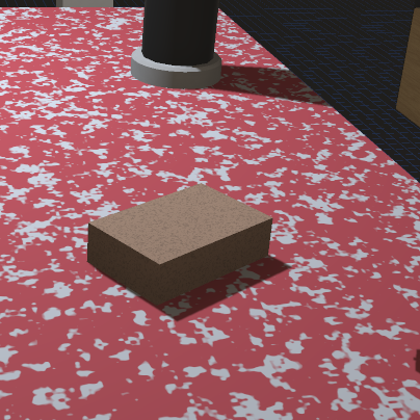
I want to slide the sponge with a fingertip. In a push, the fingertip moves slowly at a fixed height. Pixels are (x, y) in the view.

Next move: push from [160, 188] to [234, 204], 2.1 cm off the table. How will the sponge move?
It slides, and turns clockwise by about 30° (seen from above).

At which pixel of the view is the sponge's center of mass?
[180, 239]

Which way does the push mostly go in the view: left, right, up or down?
right
